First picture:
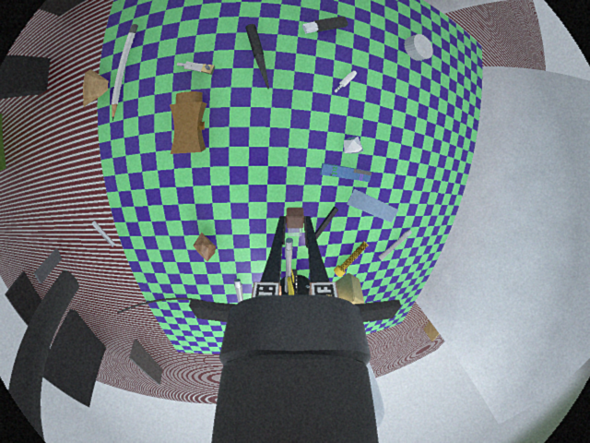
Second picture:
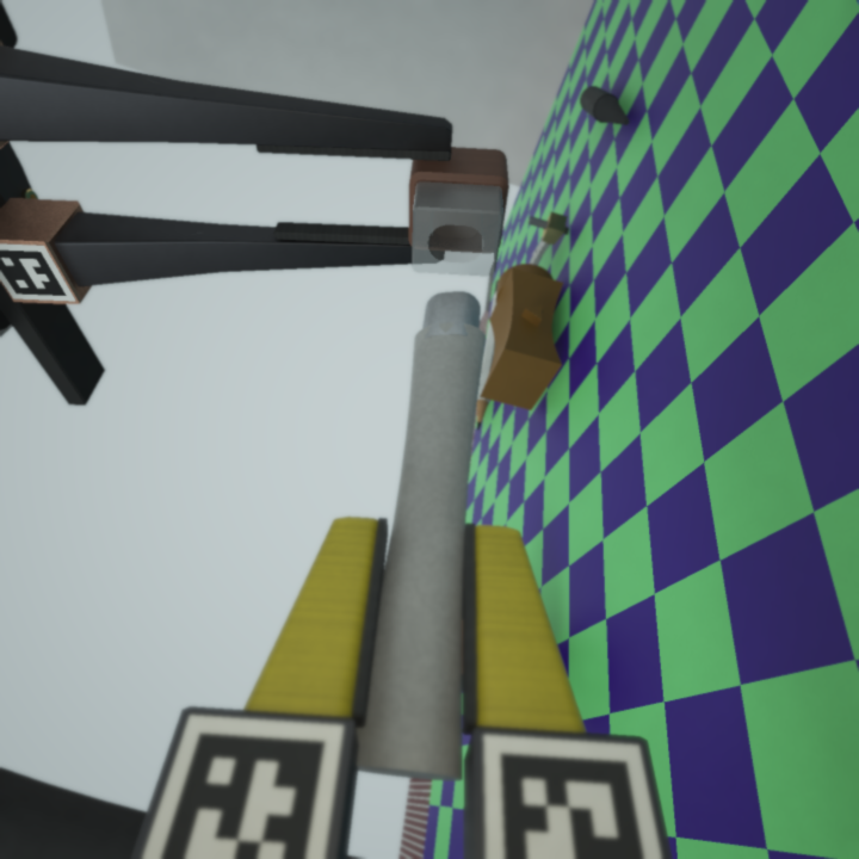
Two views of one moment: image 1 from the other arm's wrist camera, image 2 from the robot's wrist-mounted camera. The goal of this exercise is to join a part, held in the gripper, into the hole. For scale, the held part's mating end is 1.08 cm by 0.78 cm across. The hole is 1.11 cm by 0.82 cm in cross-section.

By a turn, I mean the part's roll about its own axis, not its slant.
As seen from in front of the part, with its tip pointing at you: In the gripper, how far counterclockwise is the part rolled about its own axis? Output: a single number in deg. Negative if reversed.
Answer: -12
